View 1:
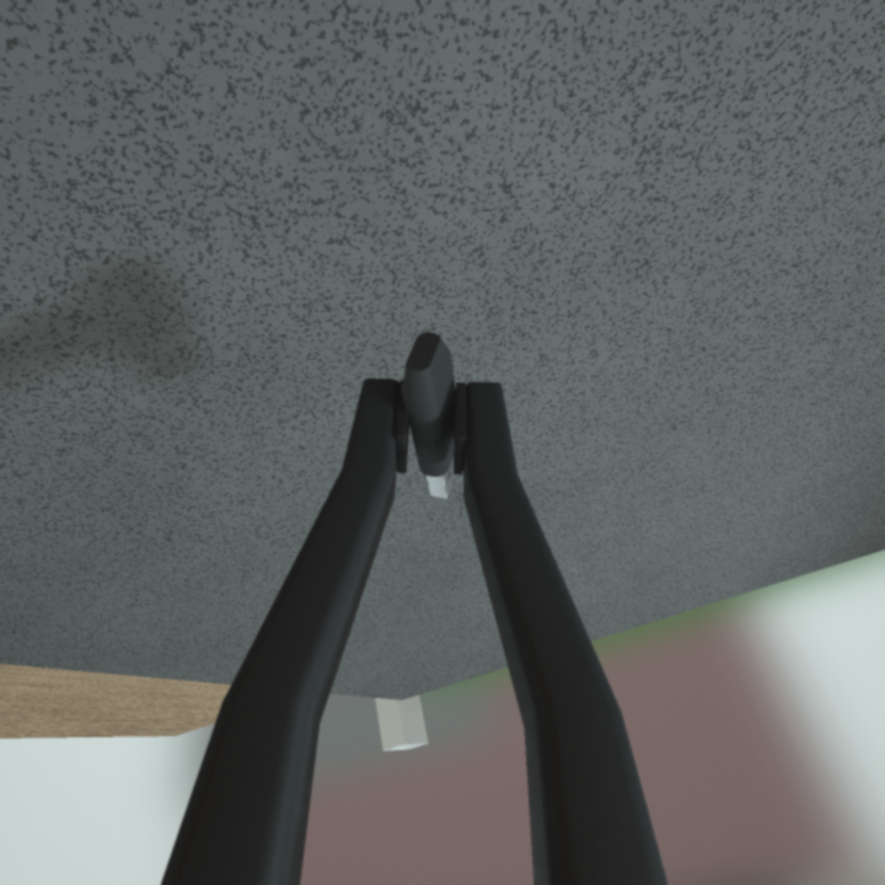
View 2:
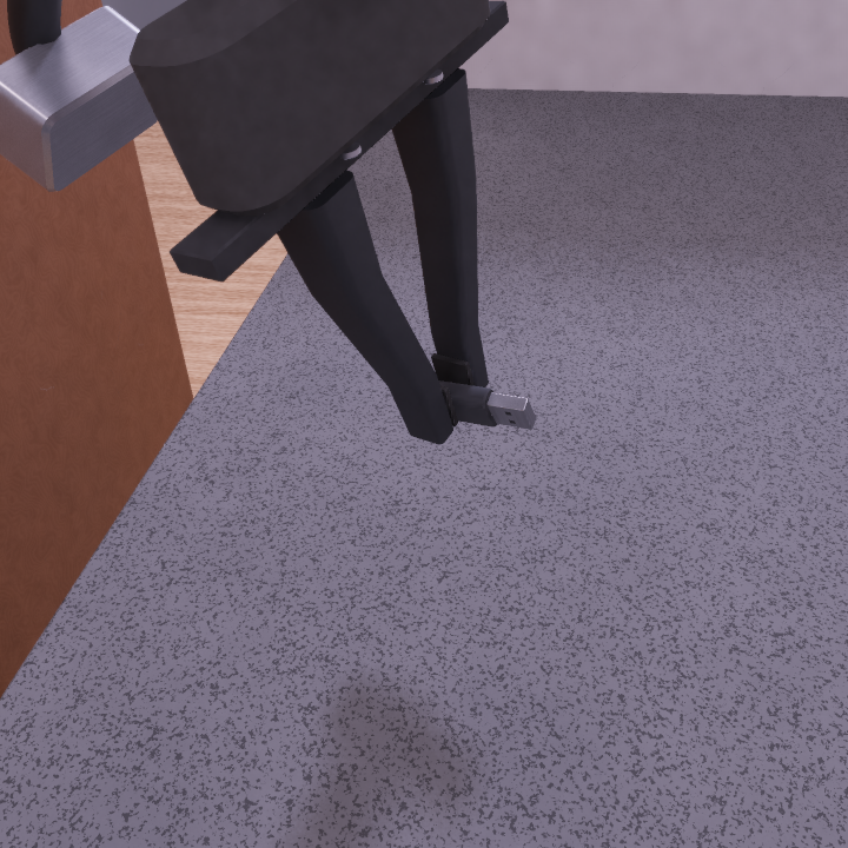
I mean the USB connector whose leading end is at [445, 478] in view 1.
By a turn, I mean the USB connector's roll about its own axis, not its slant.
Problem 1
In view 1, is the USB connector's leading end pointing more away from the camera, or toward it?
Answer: away
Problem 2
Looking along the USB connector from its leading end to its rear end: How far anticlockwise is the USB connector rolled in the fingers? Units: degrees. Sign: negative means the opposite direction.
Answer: 15.2
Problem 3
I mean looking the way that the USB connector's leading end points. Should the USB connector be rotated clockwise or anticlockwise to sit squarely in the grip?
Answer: anticlockwise
